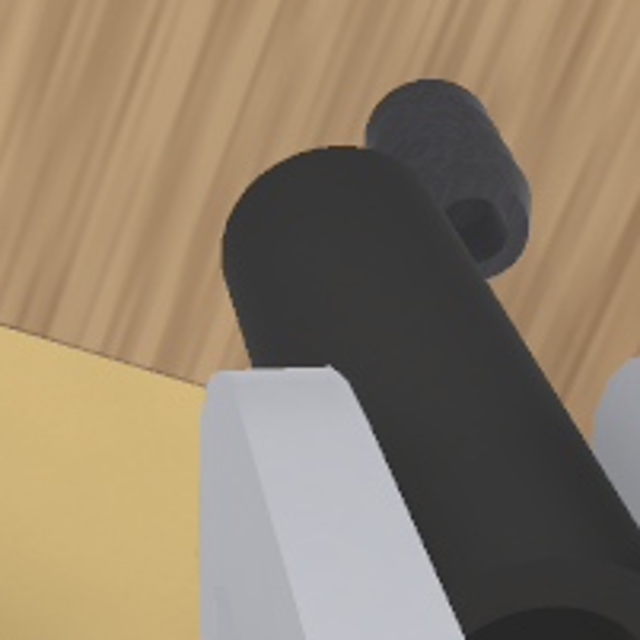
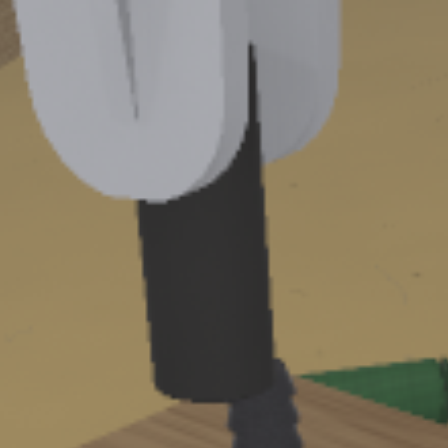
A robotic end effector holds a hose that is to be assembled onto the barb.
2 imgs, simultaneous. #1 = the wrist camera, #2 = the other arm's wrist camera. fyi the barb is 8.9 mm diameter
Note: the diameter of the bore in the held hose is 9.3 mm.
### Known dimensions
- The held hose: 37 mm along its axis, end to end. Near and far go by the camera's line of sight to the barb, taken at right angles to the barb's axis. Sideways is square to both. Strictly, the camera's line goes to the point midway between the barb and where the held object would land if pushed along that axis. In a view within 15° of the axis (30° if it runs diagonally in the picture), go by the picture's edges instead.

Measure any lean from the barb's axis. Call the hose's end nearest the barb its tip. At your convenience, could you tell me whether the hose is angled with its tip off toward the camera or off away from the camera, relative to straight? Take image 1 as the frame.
Toward
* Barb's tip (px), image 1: [472, 230]
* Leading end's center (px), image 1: [332, 246]
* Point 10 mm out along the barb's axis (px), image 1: [510, 312]
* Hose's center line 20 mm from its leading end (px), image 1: [422, 443]
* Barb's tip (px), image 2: [255, 367]
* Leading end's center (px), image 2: [215, 383]
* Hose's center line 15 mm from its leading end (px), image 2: [205, 254]
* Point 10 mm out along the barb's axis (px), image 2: [243, 287]
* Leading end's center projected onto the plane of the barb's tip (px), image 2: [217, 396]
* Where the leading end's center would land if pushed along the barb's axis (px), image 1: [328, 233]
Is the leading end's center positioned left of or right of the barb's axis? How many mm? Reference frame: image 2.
4.8 mm left
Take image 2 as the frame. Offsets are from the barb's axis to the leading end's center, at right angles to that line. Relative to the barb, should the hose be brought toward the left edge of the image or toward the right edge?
It should be brought toward the right edge.
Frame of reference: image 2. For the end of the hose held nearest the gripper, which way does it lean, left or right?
right
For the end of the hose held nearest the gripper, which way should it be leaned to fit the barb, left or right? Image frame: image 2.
left
